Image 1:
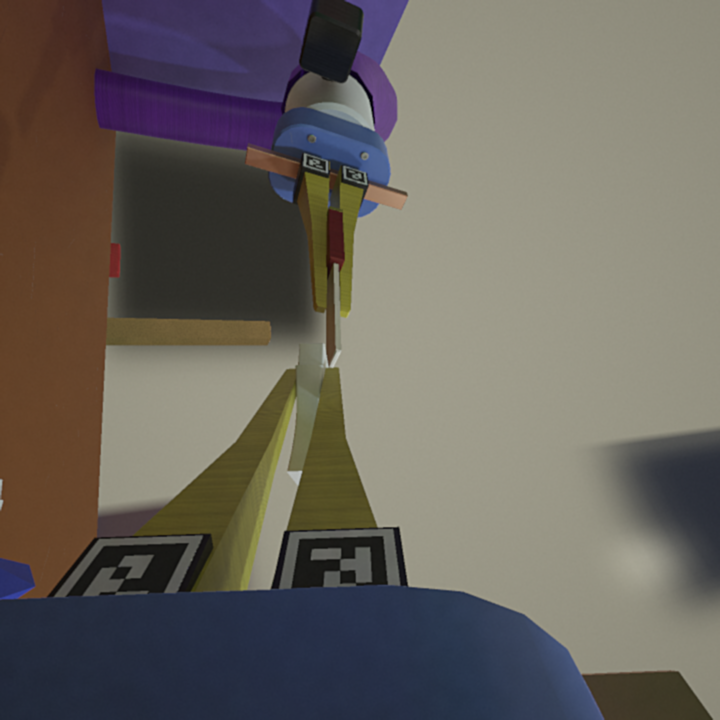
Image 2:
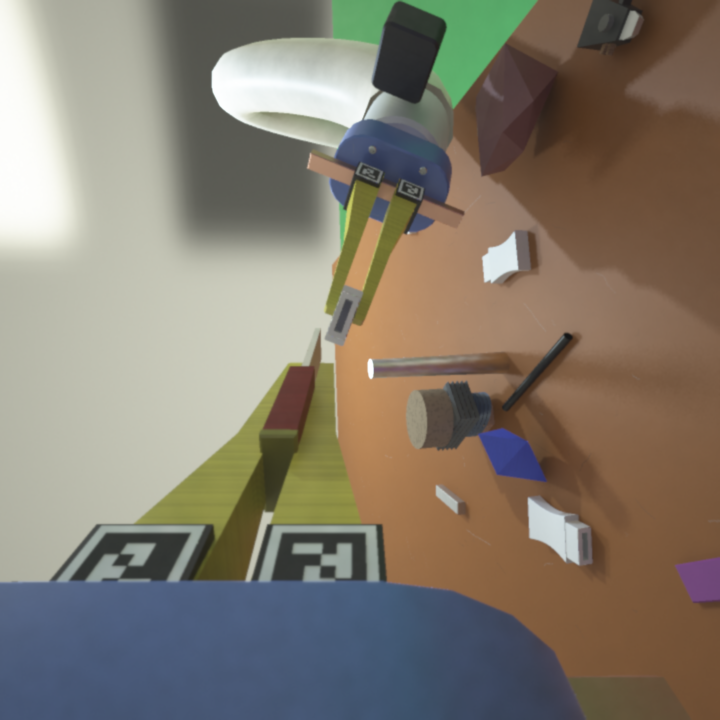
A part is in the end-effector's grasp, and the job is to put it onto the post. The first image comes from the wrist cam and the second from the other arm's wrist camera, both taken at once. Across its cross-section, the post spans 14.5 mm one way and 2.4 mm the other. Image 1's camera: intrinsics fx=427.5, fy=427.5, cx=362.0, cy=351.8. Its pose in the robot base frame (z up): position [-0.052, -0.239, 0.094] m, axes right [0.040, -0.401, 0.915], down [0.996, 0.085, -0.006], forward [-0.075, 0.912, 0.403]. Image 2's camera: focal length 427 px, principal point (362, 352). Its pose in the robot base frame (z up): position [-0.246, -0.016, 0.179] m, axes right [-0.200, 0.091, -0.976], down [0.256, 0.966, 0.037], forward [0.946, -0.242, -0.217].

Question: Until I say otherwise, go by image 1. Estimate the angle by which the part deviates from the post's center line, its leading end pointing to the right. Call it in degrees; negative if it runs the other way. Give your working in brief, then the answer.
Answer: Leading end at (314, 355)
30 mm back along its center line: (310, 430)
If it were straight, that would be at (313, 423)
The difference has a component of 3.6 px to the left
At about 2.87 px/mm, that's 3.6 / 2.87 = 1.3 mm
Its back end leans asin(1.3 / 30) = 2° that way, so its leading end points to the right
Answer: 2
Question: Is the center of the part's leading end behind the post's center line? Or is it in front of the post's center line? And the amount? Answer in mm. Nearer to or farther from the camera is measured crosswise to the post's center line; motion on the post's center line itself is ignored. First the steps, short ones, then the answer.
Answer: Image 1: leading end at (314, 355), post at (333, 361)
Image 2: leading end at (343, 316), post at (318, 343)
Let g be the gap along the axis, d the offset away from image 1's camera, and s the offset to the right in image 1
s ≈ -7.6 mm
In image 1 it looks -2.4 mm out along the axis: 0.79 g + 0.62 d + 0.02 s = -2.4
In image 2 it looks 15.1 mm out along the axis: 0.3 g - 0.95 d - 0.02 s = 15.1
Solving: g = 7.6 mm, d = -13.3 mm
Answer: 13.3 mm in front
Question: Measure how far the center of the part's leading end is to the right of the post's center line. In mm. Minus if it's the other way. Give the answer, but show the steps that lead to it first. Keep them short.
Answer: Leading end at (314, 355), post at (333, 361)
Gap along the axis ≈ 7.5 mm
Pushed straight on, it lands at (315, 340)
Its miss has a component of 18.5 px to the left
Scale that way ≈ 2.44 px/mm
Offset = 18.5 / 2.44 = 7.6 mm
Answer: -7.6
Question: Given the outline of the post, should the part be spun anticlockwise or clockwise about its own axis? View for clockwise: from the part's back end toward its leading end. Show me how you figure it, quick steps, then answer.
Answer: Across its leading end, its midline runs from (303, 355) to (326, 355)
Matched to the post, that would run from (303, 353) to (326, 357)
So it's rolled about 20° anticlockwise
Answer: Clockwise
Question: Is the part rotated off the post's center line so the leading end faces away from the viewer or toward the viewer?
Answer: Toward
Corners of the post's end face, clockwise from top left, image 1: (336, 351), (339, 352), (330, 370), (327, 370)
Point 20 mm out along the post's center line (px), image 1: (334, 401)
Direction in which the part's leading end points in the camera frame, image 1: [0.00, -0.89, 0.45]
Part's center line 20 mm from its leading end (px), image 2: (343, 315)
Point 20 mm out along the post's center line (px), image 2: (322, 331)
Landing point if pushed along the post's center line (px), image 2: (342, 320)
